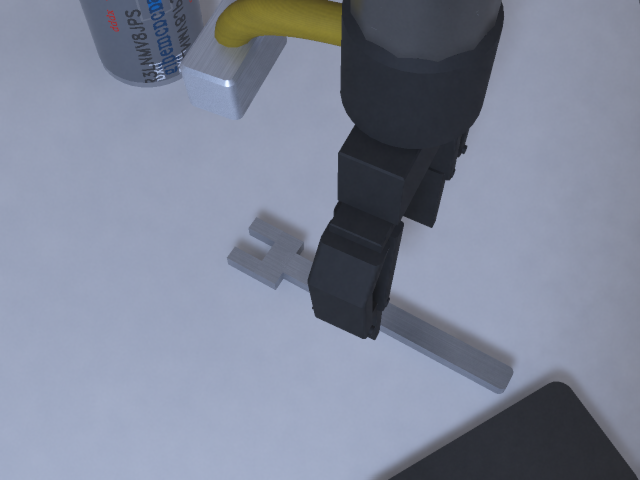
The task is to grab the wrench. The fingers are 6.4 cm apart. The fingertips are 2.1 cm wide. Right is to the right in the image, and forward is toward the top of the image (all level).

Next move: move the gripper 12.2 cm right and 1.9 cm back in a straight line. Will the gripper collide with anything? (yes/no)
no
